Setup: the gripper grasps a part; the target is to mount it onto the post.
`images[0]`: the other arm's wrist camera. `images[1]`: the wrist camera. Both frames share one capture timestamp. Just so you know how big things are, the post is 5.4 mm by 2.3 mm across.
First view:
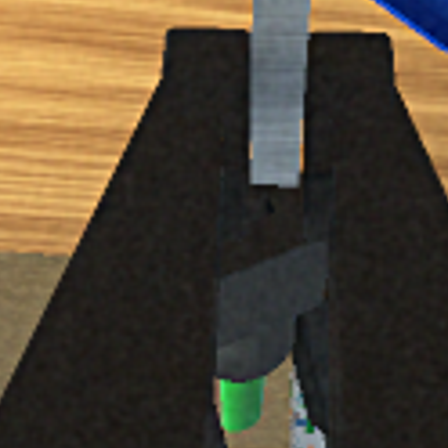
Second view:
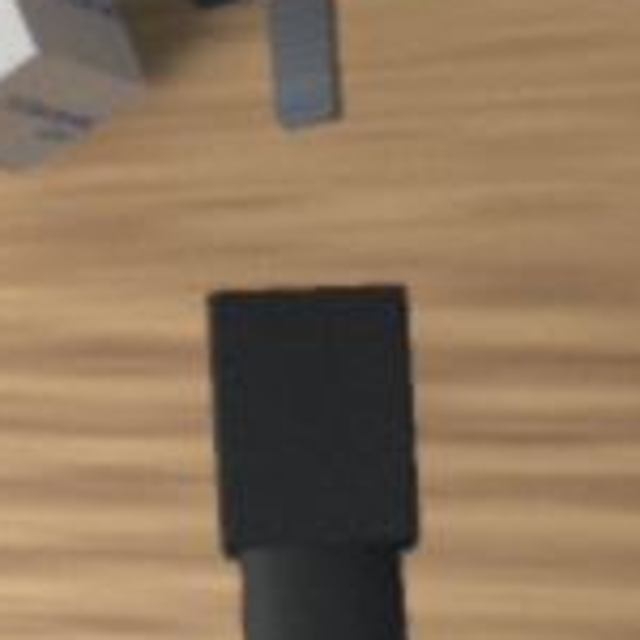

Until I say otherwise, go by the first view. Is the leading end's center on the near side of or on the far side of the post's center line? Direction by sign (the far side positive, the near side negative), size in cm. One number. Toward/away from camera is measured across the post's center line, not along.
0.29
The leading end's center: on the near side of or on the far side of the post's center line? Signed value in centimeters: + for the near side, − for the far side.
-0.29
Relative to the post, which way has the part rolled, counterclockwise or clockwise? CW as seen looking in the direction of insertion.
Clockwise
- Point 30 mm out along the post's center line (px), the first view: (270, 287)
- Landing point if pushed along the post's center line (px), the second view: (295, 140)
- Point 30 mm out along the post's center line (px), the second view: (334, 480)
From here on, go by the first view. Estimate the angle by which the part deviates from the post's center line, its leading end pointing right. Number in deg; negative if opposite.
1
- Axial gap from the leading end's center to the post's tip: 1.42 cm
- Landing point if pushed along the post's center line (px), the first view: (250, 154)
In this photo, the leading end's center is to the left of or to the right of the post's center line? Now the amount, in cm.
Left, 0.28 cm
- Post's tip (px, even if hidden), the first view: (274, 177)
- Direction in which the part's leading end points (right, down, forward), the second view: [-0.05, -1.00, -0.03]
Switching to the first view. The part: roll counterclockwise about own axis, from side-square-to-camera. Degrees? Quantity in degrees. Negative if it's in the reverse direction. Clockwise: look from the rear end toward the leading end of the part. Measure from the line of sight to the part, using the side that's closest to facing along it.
-26
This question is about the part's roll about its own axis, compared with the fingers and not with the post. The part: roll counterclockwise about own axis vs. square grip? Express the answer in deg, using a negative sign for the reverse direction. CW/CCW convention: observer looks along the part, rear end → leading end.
0
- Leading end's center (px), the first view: (249, 211)
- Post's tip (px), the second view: (309, 124)
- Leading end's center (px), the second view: (307, 306)
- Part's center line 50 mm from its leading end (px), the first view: (244, 363)
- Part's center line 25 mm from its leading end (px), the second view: (322, 593)
